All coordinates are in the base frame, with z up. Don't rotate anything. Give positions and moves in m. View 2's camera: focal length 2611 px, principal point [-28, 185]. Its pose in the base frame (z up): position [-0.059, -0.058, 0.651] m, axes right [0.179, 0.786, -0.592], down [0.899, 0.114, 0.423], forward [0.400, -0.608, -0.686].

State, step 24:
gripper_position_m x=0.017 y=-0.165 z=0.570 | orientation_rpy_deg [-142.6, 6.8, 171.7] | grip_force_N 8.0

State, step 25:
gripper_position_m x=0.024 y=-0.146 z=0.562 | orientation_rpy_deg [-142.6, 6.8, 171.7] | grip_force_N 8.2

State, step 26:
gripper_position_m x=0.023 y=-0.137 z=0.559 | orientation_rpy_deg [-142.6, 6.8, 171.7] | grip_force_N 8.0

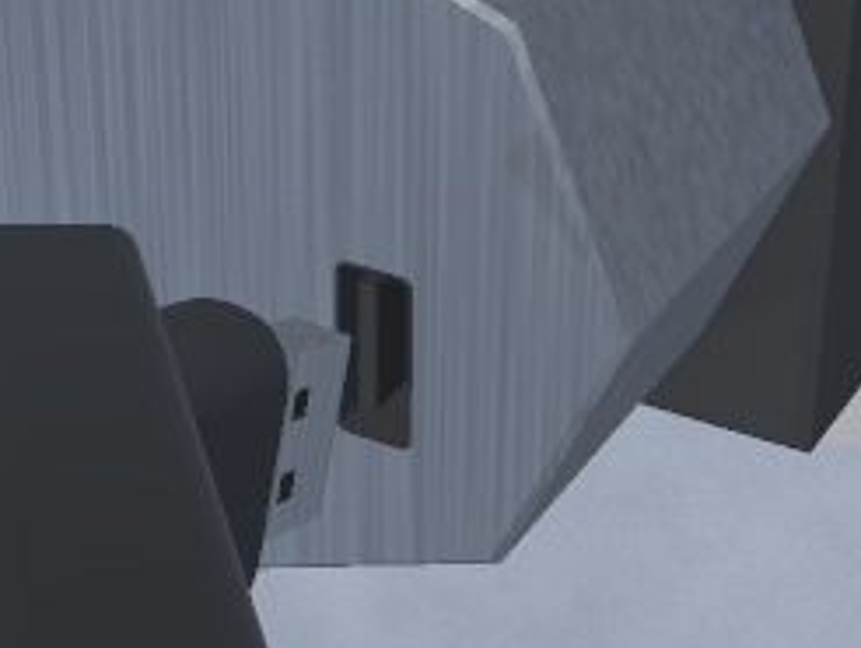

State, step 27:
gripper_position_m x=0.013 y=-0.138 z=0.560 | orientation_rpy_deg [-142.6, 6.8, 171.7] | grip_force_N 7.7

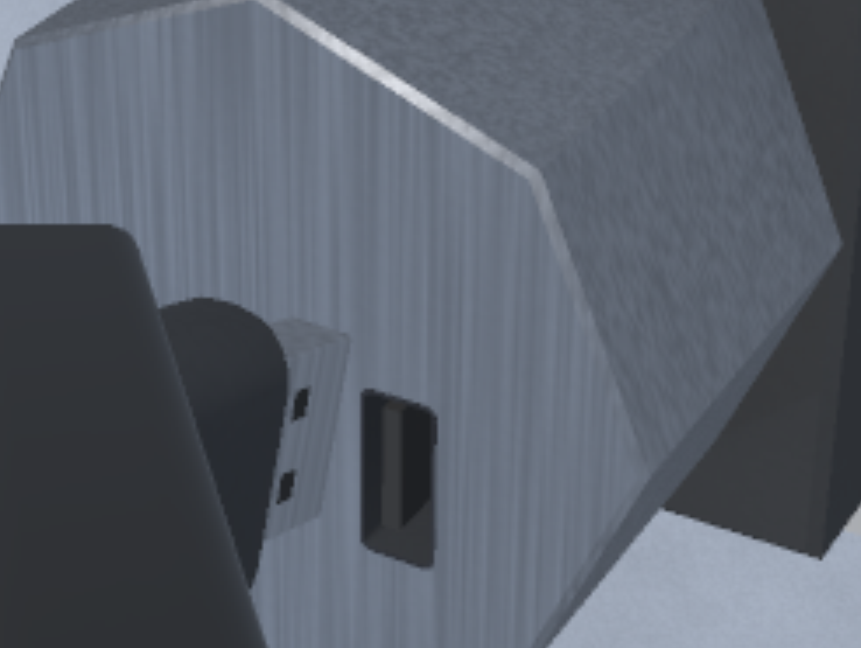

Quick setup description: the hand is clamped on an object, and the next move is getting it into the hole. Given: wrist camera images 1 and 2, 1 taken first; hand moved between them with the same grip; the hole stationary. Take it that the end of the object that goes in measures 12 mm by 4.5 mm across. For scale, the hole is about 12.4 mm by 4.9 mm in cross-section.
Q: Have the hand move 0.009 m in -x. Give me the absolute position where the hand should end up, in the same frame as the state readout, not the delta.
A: x=0.004 y=-0.138 z=0.560
